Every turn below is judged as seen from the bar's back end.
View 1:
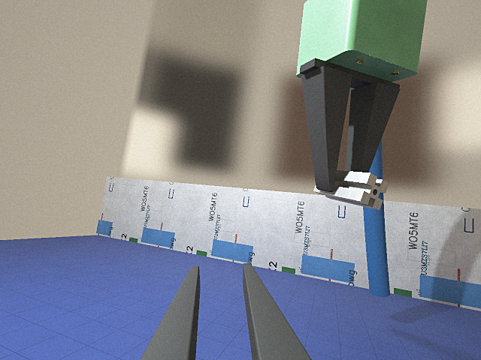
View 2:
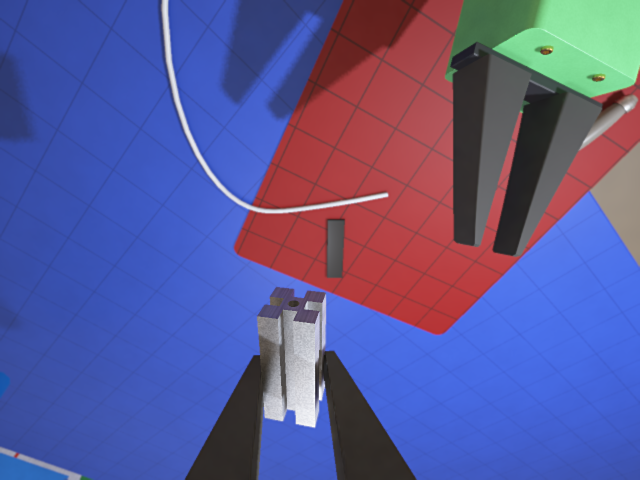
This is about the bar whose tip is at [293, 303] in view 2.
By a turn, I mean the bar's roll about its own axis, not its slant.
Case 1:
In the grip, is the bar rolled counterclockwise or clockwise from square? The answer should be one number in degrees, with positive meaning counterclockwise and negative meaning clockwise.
17
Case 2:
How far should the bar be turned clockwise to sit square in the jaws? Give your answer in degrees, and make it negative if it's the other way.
17
